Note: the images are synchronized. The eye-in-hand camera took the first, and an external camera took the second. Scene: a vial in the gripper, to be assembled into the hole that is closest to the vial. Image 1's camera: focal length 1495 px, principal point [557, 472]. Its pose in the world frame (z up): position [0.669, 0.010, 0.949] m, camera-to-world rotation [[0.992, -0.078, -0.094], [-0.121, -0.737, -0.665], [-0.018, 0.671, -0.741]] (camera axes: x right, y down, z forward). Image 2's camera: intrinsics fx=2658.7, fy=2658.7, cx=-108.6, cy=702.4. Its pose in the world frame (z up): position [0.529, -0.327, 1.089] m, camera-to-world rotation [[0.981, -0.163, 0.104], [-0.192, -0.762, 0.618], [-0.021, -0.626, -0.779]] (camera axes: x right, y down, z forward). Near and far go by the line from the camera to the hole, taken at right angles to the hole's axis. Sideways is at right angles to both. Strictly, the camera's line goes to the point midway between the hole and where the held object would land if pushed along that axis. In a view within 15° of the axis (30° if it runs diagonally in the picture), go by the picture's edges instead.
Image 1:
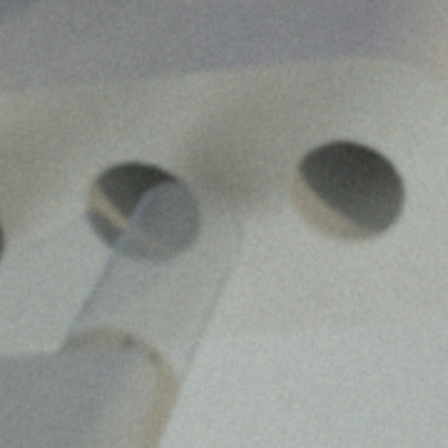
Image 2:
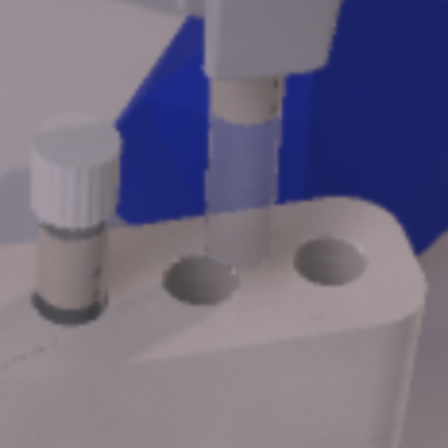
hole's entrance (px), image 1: [144, 213]
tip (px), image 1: [191, 224]
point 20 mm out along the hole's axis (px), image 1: [89, 348]
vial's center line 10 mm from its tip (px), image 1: [163, 282]
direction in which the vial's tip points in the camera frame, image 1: [0.04, -0.61, 0.79]
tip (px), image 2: [237, 252]
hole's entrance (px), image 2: [200, 279]
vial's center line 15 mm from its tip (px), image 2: [242, 163]
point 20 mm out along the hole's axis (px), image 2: [210, 168]
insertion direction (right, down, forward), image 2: [0.02, 0.63, 0.78]
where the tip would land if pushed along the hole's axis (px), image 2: [235, 271]
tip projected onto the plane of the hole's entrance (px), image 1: [199, 203]
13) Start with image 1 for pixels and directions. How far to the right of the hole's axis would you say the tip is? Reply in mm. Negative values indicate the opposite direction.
+4.1
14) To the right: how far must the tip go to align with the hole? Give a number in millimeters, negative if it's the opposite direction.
-4.1
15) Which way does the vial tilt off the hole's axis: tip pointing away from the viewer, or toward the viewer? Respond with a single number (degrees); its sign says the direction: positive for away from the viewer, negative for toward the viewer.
+4
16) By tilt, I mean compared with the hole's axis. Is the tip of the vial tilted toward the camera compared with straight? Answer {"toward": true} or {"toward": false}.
{"toward": false}
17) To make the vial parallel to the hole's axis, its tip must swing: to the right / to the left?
left
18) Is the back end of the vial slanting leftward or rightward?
It slants leftward.
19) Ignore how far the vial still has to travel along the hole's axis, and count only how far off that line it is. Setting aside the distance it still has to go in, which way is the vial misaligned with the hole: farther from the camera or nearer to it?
Nearer
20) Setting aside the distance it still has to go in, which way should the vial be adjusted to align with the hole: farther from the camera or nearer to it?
Farther
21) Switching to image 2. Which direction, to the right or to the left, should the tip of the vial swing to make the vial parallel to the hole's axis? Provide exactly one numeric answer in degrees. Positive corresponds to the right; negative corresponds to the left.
-2
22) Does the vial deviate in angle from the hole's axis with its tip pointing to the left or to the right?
right
